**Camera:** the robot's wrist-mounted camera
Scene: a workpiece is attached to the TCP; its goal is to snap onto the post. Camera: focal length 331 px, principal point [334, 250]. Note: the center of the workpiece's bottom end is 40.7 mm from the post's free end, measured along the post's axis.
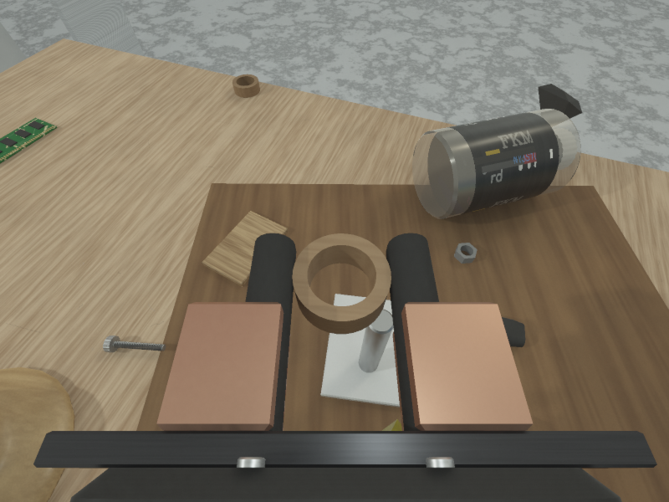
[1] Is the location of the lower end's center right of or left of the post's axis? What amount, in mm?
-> Left, 15.5 mm
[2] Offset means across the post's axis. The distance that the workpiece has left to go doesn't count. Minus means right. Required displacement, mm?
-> -15.5 mm
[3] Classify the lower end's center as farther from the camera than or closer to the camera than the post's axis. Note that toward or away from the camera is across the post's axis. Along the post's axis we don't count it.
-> Closer
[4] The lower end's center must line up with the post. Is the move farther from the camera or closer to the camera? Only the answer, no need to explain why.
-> Farther
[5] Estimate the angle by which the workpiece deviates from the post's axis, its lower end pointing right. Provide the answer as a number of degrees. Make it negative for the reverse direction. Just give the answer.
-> 0
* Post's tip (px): [381, 320]
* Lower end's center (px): [341, 290]
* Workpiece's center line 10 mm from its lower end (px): [341, 275]
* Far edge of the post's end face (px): [382, 309]
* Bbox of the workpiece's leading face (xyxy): [296, 252, 385, 334]
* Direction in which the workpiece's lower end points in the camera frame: [0.00, 0.53, 0.85]
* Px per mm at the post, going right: 2.4
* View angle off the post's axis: 24°
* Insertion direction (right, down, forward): [0.00, 0.56, 0.83]
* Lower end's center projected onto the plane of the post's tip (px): [339, 337]
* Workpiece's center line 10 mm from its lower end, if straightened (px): [341, 273]
